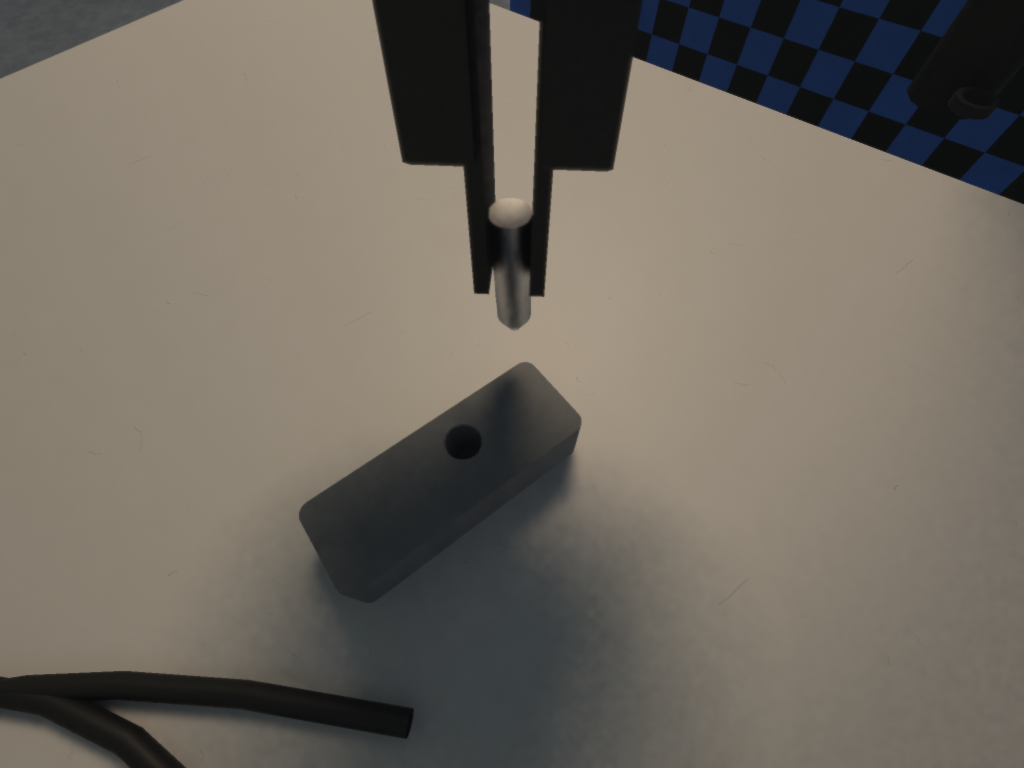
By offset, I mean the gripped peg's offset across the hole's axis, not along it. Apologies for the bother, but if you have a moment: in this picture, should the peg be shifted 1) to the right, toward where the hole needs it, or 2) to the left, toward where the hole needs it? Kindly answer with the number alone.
2

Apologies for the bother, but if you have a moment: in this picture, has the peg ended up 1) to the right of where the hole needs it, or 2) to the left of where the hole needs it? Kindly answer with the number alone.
1

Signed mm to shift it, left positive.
19.3 mm

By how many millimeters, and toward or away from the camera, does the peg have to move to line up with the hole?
30.1 mm toward the camera.

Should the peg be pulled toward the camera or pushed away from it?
pulled

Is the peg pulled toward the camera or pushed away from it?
pushed
